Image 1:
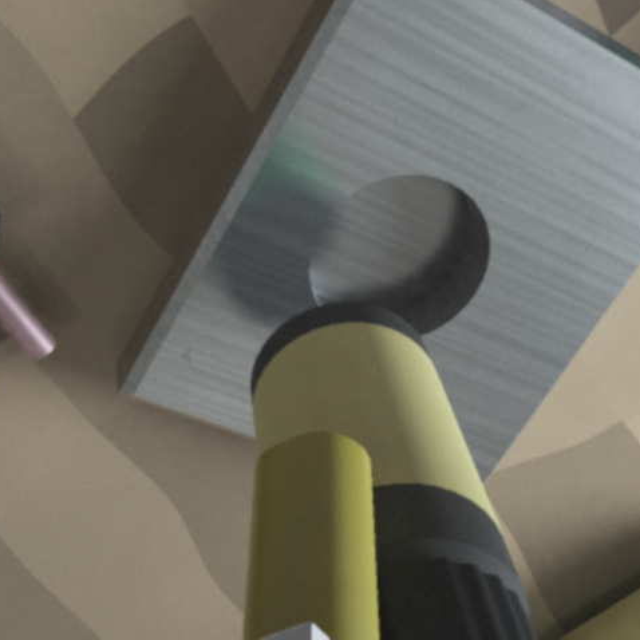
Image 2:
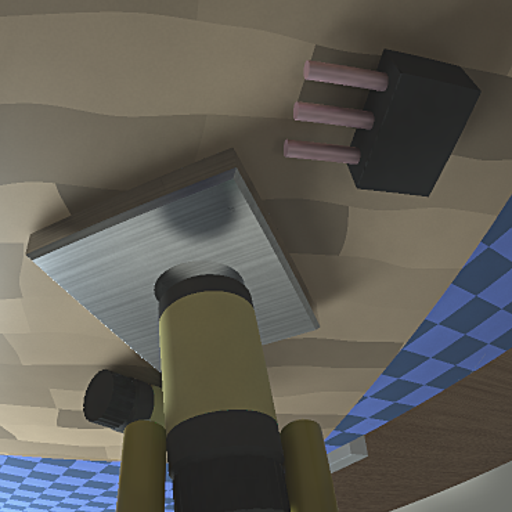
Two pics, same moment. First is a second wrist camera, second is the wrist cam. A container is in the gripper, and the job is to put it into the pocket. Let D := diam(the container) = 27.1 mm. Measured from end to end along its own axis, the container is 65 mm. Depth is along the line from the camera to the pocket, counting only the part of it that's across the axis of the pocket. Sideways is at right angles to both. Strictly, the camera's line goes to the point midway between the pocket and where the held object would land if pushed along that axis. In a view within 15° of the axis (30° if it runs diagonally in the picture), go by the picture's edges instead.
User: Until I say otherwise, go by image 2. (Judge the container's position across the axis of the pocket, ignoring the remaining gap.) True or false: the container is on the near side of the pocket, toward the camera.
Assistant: True
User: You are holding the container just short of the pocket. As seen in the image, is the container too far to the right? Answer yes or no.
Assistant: Yes
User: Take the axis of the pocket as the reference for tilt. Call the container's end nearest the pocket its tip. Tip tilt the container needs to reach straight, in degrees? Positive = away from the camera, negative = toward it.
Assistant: -4°
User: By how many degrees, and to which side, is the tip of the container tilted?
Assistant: 3° to the left
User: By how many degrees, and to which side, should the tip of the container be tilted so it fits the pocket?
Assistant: 3° to the right
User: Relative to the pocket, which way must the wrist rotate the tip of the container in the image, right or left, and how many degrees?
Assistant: Right, 3 degrees
